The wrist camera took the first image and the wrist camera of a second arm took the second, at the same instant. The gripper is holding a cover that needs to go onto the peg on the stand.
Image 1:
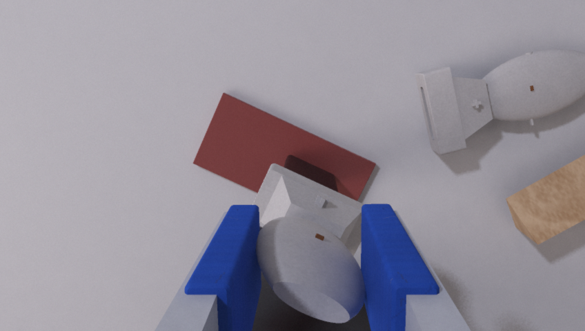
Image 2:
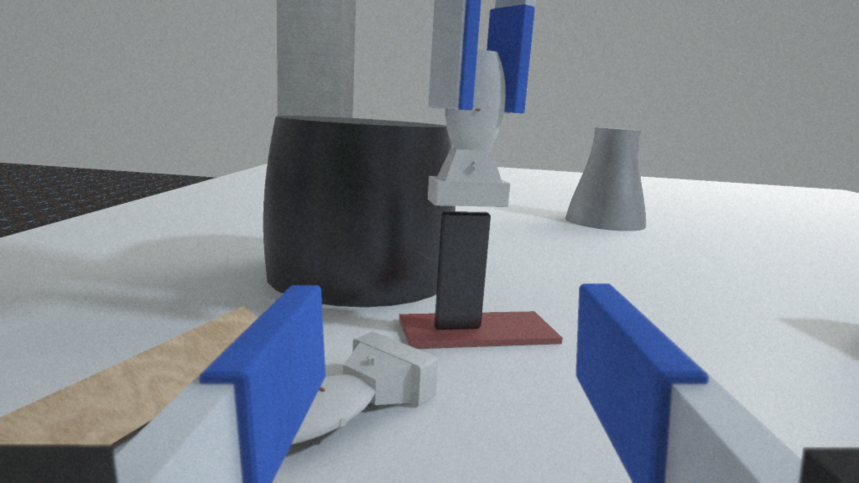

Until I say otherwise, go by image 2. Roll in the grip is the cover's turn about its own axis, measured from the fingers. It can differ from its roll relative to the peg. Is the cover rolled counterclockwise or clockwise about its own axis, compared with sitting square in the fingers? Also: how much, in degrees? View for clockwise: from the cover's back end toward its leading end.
25.8° clockwise
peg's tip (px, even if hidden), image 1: [310, 203]
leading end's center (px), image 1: [310, 206]
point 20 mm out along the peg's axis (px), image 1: [310, 224]
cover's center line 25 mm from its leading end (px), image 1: [310, 234]
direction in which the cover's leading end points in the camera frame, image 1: [0.03, -0.19, 0.98]
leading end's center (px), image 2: [467, 203]
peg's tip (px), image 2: [466, 212]
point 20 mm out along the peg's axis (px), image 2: [470, 164]
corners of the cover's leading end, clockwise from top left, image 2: [427, 199], [497, 201], [509, 207], [434, 205]
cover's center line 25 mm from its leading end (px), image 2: [472, 142]
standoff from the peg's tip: 3.7 mm
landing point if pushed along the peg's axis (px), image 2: [466, 212]
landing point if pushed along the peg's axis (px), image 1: [310, 203]
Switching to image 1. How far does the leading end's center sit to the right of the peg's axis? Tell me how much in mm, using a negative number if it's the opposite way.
0.0
